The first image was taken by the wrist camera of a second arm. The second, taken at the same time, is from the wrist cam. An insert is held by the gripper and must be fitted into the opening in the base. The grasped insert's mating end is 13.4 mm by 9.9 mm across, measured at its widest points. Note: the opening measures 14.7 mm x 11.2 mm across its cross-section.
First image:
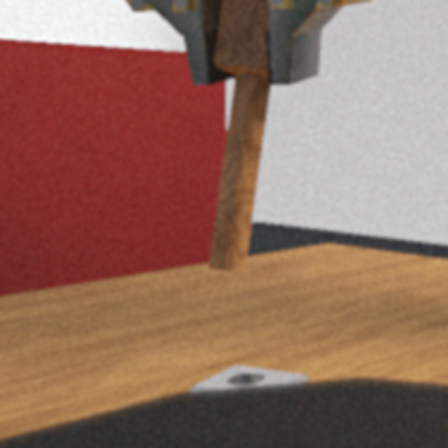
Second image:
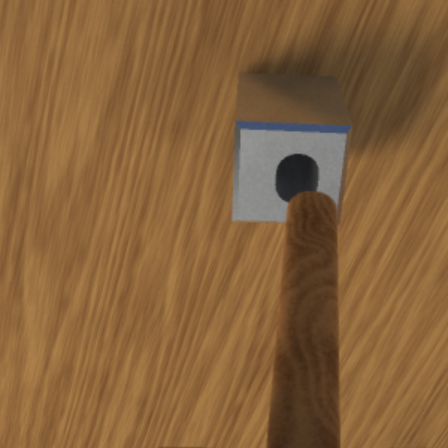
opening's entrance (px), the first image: (245, 379)
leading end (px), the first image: (226, 268)
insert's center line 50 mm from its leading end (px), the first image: (248, 112)
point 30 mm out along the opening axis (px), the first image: (245, 291)
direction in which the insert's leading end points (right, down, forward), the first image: [-0.14, 0.99, 0.04]
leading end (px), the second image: (311, 218)
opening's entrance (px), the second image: (297, 179)
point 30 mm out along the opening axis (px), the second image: (304, 242)
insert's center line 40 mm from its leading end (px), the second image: (305, 384)
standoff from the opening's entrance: 39.5 mm
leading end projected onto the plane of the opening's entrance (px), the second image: (299, 137)
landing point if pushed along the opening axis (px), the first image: (227, 388)
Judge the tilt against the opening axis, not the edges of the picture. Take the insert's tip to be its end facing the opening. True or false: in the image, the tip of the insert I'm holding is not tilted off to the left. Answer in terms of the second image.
True
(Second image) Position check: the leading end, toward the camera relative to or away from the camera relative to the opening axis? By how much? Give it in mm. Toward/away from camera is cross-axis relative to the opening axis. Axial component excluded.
toward, 11.7 mm
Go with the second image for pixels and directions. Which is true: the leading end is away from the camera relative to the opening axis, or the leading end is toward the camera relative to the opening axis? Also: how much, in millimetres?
toward, 11.7 mm
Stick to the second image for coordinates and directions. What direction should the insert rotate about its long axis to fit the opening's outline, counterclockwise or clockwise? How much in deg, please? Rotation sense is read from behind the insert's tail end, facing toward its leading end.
clockwise, 2°
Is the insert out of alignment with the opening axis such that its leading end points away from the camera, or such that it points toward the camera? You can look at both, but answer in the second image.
toward
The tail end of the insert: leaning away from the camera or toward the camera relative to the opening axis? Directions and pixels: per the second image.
away
